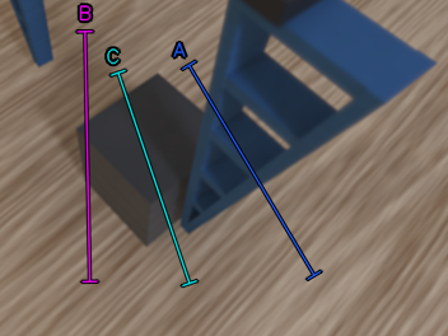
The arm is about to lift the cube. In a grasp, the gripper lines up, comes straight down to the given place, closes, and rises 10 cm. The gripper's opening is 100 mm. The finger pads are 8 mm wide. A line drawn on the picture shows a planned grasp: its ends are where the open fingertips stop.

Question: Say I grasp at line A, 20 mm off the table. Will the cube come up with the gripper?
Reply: No
